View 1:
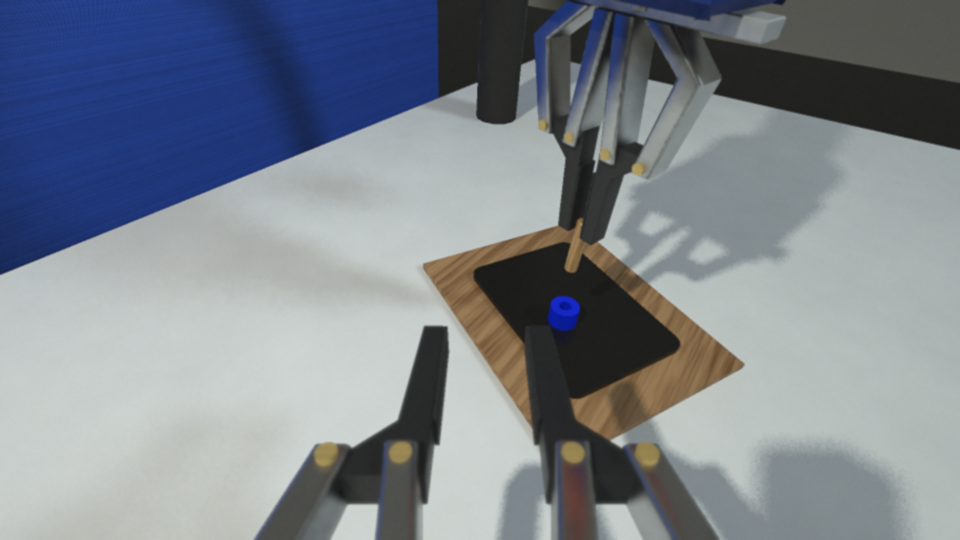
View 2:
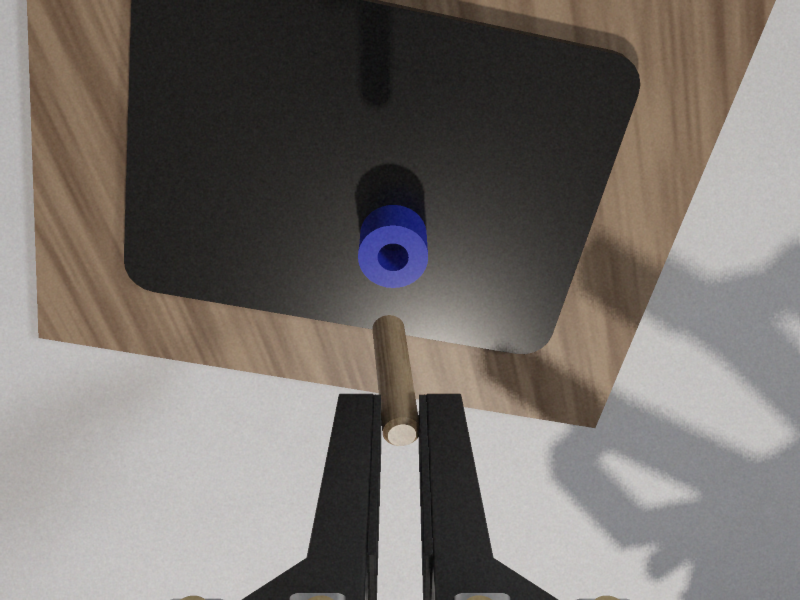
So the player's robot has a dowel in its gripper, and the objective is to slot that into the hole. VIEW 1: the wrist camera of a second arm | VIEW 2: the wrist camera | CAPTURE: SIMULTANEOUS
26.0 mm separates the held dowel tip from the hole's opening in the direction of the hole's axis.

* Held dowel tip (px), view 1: (570, 269)
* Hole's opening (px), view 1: (565, 306)
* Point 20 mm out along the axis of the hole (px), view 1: (571, 277)
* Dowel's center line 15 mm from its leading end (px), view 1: (576, 247)
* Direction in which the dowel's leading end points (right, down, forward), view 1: [-0.08, 0.71, 0.70]
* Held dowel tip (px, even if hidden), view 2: (388, 326)
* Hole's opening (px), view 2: (393, 257)
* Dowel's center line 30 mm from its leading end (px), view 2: (401, 430)
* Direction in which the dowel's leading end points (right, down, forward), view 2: [-0.09, -0.54, 0.84]
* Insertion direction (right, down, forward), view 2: [0.00, -0.51, 0.86]
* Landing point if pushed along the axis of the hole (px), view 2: (389, 263)
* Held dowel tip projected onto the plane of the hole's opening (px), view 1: (562, 306)
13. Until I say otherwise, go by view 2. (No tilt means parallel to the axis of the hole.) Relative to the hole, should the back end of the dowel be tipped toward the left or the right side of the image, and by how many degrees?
Toward the left side, 4.9 degrees
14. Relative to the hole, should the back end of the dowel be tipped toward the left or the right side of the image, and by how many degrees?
Toward the left side, 4.9 degrees
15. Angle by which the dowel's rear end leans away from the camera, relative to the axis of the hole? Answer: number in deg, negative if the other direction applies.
2.2
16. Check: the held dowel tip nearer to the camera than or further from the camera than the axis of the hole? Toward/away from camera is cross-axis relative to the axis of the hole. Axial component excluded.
Further
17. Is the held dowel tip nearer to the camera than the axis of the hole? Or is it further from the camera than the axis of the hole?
Further
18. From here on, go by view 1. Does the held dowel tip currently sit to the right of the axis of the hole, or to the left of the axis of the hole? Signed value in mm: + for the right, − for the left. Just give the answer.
-2
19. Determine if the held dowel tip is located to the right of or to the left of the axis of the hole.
Left
